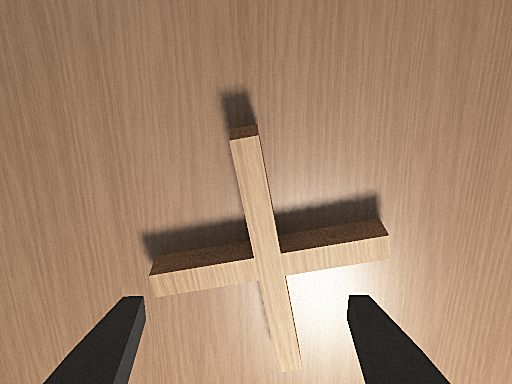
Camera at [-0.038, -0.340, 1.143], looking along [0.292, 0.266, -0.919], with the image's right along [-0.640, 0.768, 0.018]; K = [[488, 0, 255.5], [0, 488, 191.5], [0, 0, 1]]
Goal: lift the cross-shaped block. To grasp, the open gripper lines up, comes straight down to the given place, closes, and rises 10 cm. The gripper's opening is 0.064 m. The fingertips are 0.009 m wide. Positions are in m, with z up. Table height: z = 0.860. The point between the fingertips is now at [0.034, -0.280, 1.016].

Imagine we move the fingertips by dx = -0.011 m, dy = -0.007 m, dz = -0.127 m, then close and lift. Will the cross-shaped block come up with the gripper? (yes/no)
no

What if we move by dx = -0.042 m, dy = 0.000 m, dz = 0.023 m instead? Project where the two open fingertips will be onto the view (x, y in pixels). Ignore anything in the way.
[223, 256] and [481, 255]

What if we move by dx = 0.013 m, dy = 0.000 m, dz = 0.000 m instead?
[121, 333] and [319, 331]
